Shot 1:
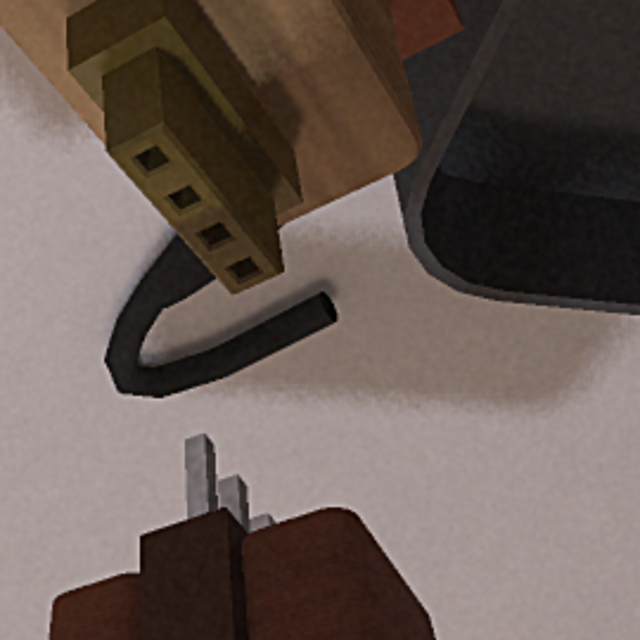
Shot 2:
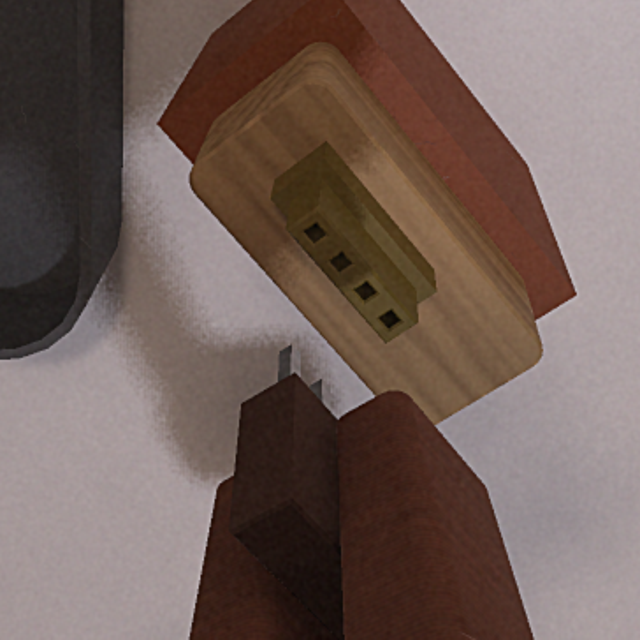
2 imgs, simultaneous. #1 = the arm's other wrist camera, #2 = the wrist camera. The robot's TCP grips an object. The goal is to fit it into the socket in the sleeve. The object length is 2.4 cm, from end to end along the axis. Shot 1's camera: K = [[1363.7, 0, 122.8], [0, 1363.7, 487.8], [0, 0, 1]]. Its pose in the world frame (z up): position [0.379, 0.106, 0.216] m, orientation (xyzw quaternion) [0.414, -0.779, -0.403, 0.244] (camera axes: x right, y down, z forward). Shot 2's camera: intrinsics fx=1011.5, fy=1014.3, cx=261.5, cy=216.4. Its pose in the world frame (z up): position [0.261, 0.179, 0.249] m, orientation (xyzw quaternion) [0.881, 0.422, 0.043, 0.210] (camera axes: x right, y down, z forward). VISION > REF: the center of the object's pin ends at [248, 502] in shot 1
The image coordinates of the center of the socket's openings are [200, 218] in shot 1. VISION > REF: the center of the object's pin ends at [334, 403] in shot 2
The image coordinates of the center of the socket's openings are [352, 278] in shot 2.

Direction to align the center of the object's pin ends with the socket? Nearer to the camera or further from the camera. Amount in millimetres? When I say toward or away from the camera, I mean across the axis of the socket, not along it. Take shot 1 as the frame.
0.5 mm nearer
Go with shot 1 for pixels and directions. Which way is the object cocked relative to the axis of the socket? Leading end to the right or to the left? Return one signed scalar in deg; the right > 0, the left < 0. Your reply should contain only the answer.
2
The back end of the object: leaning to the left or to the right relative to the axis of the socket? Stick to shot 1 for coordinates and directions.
Left
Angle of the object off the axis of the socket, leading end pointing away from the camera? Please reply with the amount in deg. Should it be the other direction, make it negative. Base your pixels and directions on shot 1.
5
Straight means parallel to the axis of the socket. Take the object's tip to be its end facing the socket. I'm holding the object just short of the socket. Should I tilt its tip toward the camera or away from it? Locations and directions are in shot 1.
Toward the camera.
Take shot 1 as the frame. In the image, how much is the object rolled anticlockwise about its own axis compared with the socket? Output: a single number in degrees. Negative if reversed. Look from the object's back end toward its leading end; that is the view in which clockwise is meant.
-3
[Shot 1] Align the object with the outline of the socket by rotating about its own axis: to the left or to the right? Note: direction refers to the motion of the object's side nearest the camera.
Left
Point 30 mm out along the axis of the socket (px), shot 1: [234, 525]
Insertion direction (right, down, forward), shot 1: [-0.05, -0.83, 0.56]
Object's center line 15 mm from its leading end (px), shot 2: [337, 512]
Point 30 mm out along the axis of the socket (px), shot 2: [346, 417]
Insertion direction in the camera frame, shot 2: [0.10, -0.41, 0.91]
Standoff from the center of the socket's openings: 27.9 mm
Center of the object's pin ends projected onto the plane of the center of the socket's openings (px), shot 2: [343, 276]
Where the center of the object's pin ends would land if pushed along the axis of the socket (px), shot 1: [215, 221]
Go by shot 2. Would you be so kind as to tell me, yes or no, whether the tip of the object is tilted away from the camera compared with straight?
No
